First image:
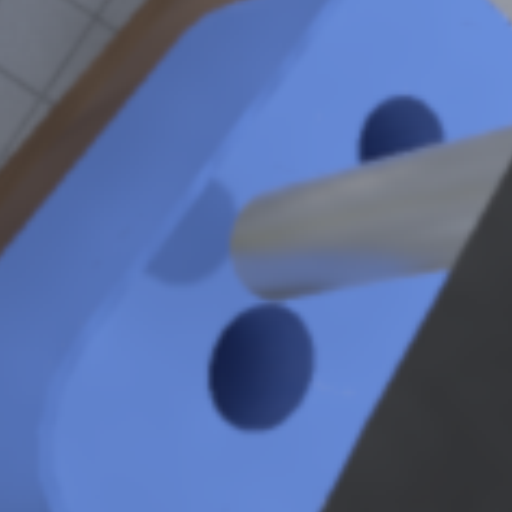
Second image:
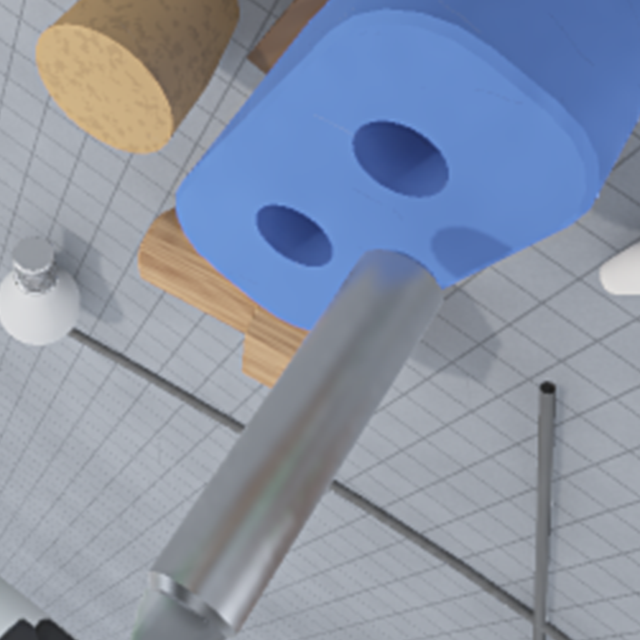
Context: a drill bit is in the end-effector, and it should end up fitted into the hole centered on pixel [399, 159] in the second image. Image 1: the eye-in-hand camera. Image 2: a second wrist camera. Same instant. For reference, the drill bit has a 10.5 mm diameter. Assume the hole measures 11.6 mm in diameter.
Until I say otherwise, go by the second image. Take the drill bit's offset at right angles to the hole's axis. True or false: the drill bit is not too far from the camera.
False
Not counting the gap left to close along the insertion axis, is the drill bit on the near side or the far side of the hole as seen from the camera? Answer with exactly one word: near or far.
far
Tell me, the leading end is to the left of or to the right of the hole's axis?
Right
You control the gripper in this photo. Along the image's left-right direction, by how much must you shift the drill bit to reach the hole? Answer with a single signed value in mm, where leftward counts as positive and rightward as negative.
+7.4 mm
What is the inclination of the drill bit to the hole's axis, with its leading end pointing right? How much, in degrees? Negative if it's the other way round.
+1
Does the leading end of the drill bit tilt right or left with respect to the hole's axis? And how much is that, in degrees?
1° right
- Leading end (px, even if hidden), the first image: [273, 244]
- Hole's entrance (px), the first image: [262, 366]
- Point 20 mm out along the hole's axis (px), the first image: [376, 362]
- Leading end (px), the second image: [404, 274]
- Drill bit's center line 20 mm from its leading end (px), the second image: [317, 408]
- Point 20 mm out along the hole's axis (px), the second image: [315, 285]
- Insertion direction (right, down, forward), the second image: [0.57, -0.68, 0.45]
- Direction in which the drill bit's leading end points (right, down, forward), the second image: [0.59, -0.70, 0.40]
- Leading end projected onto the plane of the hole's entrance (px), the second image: [430, 232]
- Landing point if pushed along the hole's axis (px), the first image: [237, 249]
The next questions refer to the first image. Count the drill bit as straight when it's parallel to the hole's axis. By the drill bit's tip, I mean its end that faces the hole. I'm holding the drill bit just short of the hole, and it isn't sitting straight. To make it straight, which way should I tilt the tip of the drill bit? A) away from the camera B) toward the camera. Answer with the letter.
A
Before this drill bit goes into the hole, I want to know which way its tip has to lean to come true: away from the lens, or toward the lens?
Away from the lens
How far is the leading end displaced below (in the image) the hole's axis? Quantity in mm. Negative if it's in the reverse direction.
-11.0
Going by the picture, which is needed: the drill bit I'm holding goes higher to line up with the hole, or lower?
lower
